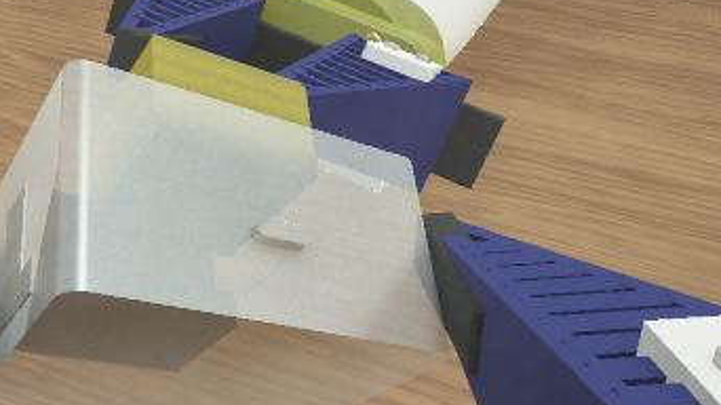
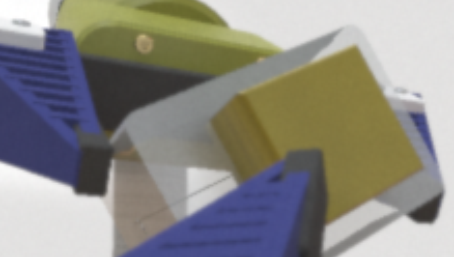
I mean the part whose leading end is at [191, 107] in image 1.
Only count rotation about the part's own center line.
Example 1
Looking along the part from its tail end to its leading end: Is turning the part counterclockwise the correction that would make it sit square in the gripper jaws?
yes
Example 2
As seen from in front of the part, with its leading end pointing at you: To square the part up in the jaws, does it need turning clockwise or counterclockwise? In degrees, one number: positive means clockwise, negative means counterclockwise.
31
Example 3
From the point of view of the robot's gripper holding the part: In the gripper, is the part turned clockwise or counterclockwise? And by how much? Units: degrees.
clockwise, 31°
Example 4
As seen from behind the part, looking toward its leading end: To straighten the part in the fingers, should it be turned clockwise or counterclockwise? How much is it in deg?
counterclockwise, 31°
